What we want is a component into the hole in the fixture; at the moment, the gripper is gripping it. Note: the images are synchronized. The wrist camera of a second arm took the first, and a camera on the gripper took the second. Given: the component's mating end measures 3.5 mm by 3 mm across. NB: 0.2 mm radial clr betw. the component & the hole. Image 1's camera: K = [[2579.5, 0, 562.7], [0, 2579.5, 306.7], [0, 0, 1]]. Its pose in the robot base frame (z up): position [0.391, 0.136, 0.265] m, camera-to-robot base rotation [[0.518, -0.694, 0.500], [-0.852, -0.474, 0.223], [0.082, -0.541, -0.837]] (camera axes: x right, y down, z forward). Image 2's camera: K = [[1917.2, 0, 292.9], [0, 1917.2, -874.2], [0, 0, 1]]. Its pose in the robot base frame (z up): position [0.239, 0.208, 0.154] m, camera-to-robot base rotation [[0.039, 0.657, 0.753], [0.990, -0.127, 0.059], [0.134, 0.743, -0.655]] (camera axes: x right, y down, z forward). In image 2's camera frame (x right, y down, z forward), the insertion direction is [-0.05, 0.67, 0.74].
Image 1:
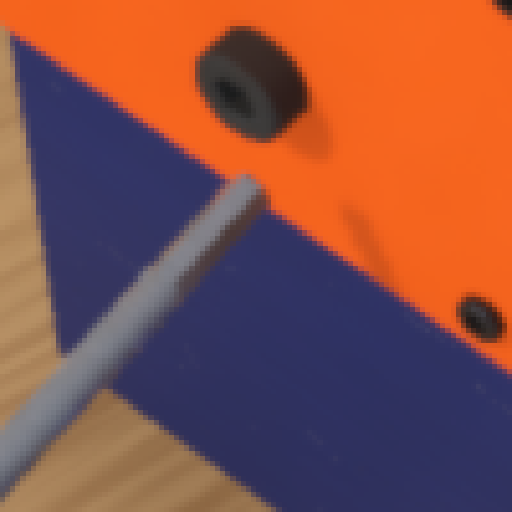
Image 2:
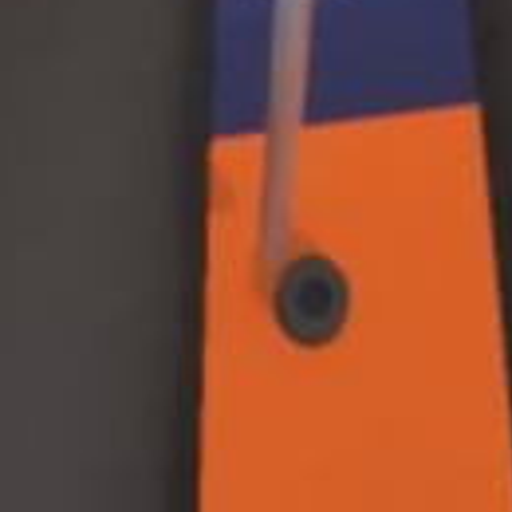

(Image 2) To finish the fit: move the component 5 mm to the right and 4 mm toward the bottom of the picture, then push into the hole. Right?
No. Swing the component's back end 11 degrees toward the bottom of the picture, pivoting on its tip. Roll it 7 degrees anticlockwise, as seen from its back end. Then make that move, and slide it straight in.
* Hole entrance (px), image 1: [232, 102]
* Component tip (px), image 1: [255, 185]
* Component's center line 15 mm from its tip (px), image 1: [121, 333]
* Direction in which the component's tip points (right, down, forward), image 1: [0.61, -0.73, 0.30]
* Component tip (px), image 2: [272, 253]
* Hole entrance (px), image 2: [313, 296]
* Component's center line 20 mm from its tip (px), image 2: [279, 168]
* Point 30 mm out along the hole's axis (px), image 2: [331, 232]
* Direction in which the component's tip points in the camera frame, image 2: [-0.05, 0.80, 0.60]
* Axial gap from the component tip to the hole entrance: 2 mm
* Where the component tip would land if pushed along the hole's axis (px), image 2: [271, 258]
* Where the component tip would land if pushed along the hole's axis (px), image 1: [277, 165]

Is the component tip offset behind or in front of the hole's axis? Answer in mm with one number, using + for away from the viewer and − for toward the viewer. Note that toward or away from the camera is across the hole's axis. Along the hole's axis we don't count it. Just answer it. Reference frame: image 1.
+2

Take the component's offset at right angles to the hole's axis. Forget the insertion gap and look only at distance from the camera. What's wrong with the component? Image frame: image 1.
Too far from the camera.

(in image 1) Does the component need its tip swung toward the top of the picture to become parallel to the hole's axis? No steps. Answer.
No
